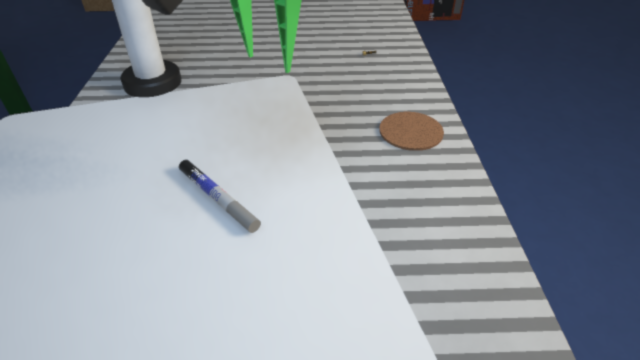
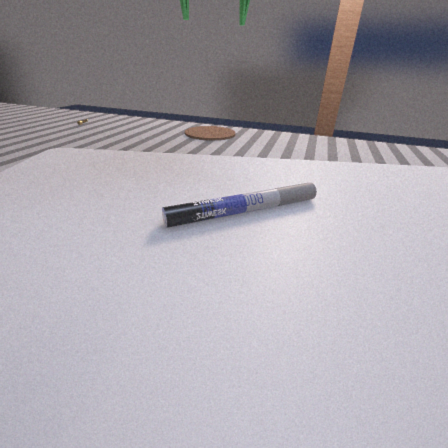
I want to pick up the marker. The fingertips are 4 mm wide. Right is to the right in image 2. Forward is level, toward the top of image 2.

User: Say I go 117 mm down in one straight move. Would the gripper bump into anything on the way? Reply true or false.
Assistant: false
